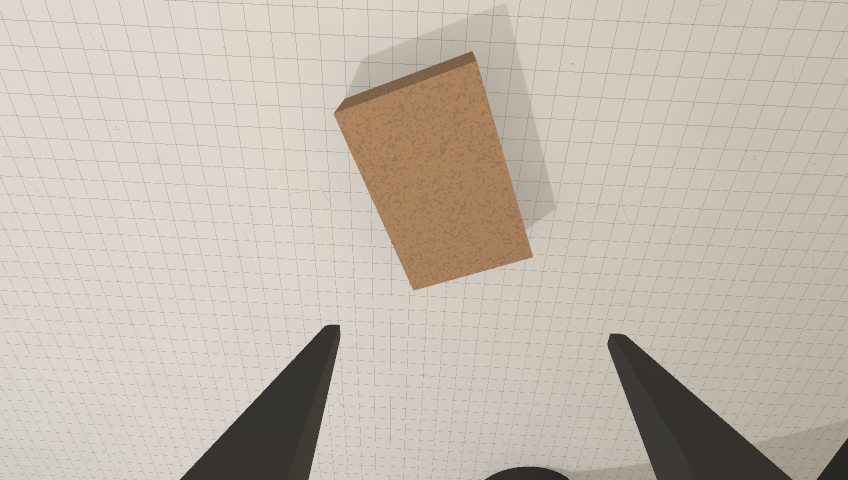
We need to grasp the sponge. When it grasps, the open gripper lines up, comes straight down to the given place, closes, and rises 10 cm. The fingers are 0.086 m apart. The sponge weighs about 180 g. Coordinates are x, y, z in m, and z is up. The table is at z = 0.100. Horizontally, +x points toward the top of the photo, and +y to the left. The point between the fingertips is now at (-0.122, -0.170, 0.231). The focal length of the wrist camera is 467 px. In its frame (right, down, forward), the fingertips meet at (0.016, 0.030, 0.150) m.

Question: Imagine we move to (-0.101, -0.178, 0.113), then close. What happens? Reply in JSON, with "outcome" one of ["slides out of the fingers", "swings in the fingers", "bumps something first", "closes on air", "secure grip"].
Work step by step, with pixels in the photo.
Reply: Open fingertips: (393, 148) and (559, 152)
Their height above the table: 0.013 m
Way in: a finger hits the sponge at (390, 163).
Answer: {"outcome": "bumps something first"}

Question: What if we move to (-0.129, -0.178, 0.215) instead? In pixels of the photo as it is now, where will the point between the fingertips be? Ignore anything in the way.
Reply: (494, 320)

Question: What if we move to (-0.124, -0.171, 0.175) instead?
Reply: (467, 250)
